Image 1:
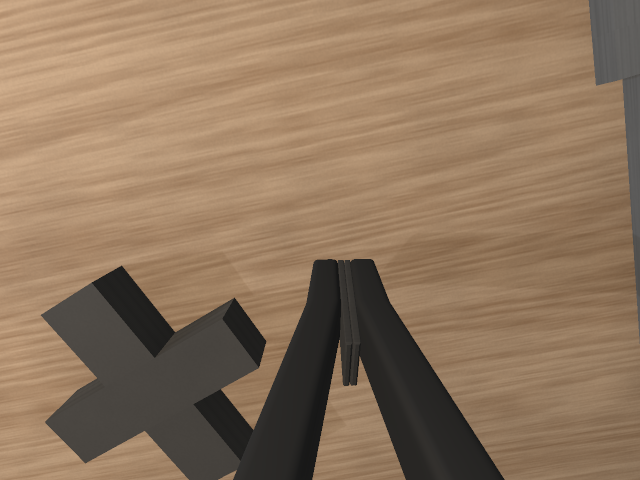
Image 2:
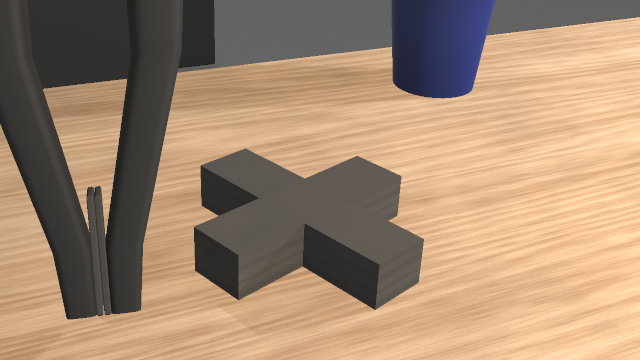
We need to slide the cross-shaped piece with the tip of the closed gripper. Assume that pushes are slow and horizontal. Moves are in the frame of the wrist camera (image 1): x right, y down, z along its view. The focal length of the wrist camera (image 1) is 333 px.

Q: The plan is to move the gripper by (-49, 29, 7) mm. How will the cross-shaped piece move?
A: It slides along with almost no turn.

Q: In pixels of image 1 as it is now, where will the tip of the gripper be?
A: (208, 356)

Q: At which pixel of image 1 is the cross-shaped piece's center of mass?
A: (160, 379)

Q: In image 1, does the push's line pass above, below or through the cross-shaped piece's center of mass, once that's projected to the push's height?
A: Through it

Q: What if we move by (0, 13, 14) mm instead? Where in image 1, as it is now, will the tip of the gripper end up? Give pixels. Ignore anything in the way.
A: (340, 309)
